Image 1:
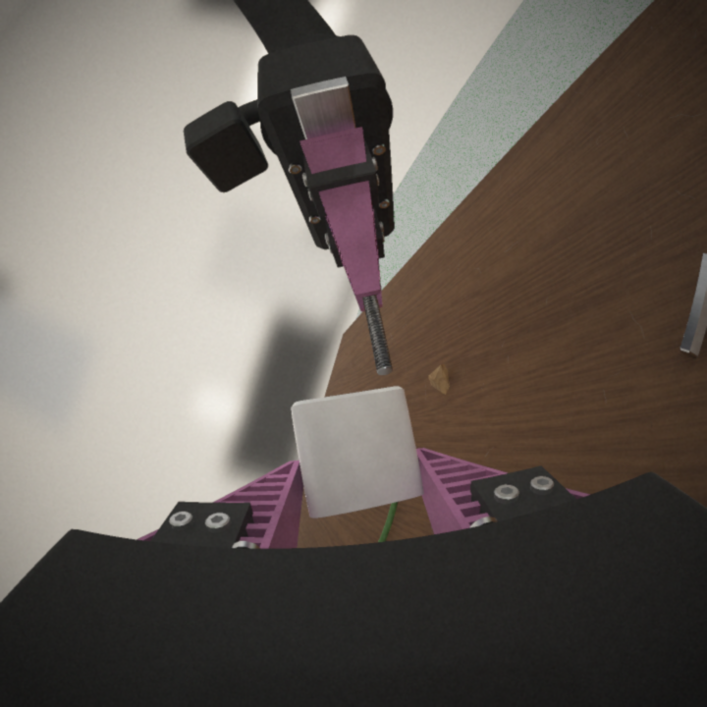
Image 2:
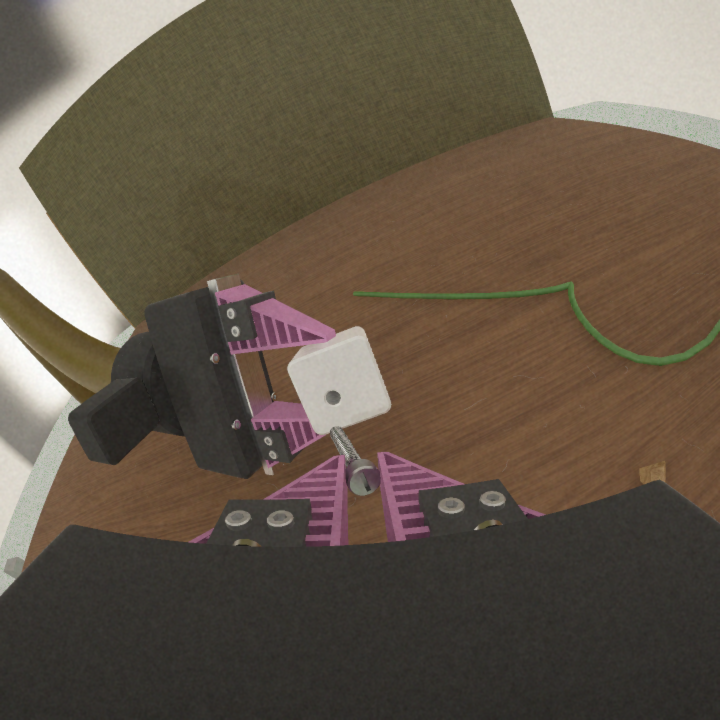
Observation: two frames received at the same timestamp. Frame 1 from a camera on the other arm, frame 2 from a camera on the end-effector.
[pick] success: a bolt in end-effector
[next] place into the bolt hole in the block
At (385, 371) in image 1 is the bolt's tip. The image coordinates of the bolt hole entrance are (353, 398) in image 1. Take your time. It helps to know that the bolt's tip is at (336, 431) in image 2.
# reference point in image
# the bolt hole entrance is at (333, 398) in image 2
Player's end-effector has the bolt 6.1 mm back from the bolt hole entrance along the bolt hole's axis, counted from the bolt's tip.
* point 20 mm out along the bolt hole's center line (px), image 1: (341, 334)
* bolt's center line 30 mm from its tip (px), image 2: (358, 471)
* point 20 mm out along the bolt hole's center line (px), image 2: (330, 418)
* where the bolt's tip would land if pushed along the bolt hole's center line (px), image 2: (336, 425)
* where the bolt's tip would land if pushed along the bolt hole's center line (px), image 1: (389, 391)
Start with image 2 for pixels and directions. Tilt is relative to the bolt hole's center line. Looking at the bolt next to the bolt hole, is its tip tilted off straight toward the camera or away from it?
Its tip is tilted off away from the camera.
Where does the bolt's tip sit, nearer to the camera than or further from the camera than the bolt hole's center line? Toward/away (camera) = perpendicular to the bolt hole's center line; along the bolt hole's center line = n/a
further
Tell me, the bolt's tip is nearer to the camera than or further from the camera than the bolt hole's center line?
further
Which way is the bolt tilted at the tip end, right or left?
Left
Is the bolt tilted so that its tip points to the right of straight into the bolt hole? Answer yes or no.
no
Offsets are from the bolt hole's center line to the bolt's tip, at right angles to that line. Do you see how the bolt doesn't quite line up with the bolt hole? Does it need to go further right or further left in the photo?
It needs to go further left.
